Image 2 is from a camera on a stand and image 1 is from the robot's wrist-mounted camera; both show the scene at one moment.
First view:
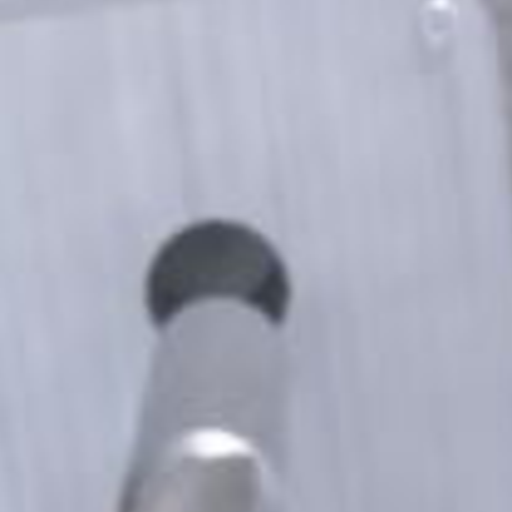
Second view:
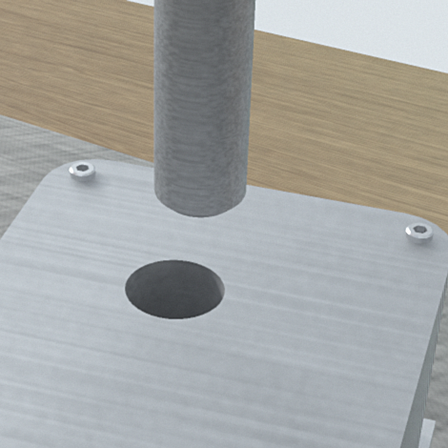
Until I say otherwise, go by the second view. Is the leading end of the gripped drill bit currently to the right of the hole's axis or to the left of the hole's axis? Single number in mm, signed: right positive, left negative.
+3.0
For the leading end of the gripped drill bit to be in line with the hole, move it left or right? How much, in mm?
Left, 3.0 mm
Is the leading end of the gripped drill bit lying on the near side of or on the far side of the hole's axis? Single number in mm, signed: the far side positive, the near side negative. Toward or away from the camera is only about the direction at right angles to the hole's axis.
-1.3
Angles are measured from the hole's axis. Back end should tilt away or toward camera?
away
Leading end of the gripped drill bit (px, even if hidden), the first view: (220, 361)
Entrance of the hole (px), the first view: (217, 292)
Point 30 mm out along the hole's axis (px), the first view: (222, 356)
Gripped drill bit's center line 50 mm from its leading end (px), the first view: (203, 504)
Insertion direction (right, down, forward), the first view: [-0.03, -0.29, 0.96]
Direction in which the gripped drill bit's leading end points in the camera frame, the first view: [0.01, -0.29, 0.96]
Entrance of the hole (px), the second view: (174, 288)
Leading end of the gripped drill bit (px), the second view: (200, 196)
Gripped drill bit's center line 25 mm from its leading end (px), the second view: (204, 28)
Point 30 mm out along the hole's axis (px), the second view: (180, 102)
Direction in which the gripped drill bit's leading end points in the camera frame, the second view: [0.01, 0.75, 0.66]
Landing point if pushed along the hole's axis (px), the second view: (195, 294)
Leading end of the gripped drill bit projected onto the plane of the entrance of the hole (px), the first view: (217, 325)
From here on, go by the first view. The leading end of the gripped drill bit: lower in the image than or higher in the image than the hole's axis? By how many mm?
Lower, 3.3 mm
